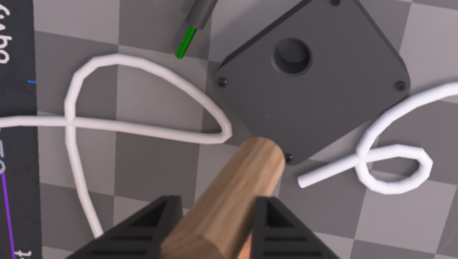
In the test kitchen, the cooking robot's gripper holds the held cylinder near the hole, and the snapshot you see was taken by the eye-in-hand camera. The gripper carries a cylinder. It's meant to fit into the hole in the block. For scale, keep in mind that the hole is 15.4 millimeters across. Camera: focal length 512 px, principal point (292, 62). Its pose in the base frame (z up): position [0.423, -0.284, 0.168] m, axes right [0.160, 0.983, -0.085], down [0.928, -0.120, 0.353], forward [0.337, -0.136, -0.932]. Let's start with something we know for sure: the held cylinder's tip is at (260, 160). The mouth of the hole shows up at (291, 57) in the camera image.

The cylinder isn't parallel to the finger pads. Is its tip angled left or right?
Right

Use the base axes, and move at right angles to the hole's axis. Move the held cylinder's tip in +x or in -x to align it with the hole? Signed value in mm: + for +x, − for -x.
+5.6

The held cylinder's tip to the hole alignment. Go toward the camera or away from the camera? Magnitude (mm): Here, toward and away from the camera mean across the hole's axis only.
5.5 mm away

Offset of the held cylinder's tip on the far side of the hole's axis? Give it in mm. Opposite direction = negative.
-5.5

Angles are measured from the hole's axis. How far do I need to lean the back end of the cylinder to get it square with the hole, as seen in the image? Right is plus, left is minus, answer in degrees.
9°

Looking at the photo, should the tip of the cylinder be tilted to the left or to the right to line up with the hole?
To the left.

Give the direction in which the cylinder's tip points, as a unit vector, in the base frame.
[0.15, 0.10, -0.98]

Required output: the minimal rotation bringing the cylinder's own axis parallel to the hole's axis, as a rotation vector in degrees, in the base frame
[-6, 9, 0]

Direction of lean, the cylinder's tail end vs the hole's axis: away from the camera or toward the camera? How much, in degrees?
6 degrees toward

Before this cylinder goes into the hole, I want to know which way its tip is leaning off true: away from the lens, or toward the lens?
Away from the lens

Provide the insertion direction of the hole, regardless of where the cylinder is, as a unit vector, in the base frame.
[0.00, 0.00, -1.00]

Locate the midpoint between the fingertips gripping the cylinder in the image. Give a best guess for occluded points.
(219, 209)

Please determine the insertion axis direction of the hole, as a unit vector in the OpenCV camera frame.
[0.09, -0.35, 0.93]

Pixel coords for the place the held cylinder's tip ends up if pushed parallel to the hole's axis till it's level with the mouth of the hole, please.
(291, 45)

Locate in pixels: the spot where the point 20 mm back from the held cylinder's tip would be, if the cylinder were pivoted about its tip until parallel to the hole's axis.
(247, 210)
